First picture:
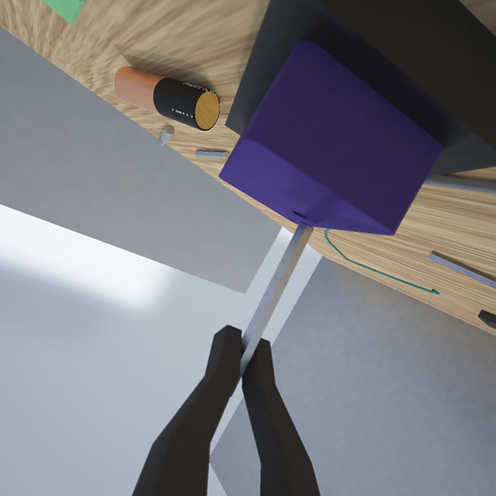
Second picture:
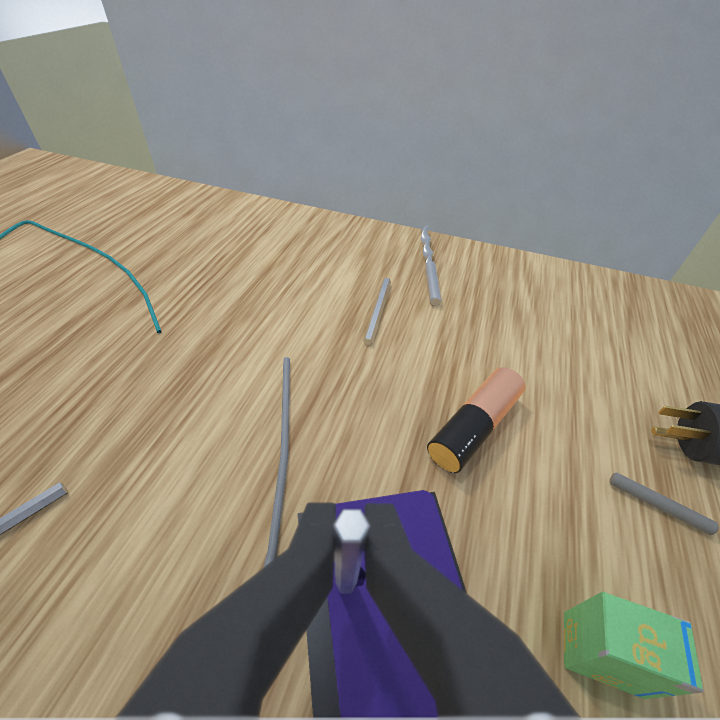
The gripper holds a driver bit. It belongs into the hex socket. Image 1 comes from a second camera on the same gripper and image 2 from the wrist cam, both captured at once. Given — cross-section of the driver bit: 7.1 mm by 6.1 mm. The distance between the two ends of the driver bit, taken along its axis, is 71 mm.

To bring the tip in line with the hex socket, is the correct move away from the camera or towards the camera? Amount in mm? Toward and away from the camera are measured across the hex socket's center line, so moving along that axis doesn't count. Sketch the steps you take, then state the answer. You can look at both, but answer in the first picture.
The first picture: tip at (306, 225), hex socket at (299, 215)
The second picture: tip at (346, 583), hex socket at (356, 576)
Let g be the gap along the axis, d the offset away from the first picture's camera, and s the offset to the right in the first picture
s ≈ 4.4 mm
In the first picture it looks 2.3 mm out along the axis: 0.98 g + 0.17 d = 2.3
In the second picture it looks -2.5 mm out along the axis: 0.26 g + 0.77 d - 0.59 s = -2.5
Solving: g = 2.5 mm, d = -0.7 mm
Answer: away, 0.7 mm
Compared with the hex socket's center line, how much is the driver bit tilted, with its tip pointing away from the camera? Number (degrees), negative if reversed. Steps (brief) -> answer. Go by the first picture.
Tip at (306, 225)
50 mm back along its center line: (249, 341)
If it were straight, that would be at (245, 335)
The difference has a component of 3.4 px towards the camera
At about 0.76 px/mm, that's 3.4 / 0.76 = 4.5 mm
Its back end leans asin(4.5 / 50) = 5° that way, so its tip points away from the camera
Answer: 5
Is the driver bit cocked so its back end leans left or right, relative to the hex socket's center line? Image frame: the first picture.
right
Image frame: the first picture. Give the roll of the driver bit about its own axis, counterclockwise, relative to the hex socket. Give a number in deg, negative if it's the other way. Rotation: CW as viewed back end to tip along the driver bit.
-10
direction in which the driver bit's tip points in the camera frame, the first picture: [0.45, -0.89, 0.08]
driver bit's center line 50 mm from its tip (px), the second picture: (349, 549)
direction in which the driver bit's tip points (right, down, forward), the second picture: [-0.04, 0.60, 0.80]
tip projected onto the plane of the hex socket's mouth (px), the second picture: (346, 585)
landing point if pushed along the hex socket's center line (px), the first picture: (309, 220)
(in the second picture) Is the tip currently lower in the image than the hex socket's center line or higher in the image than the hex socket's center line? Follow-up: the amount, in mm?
lower, 2.8 mm
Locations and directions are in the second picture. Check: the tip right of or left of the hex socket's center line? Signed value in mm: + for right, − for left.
-3.5
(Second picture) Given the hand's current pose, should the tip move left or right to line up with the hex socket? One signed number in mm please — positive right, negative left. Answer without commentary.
3.5
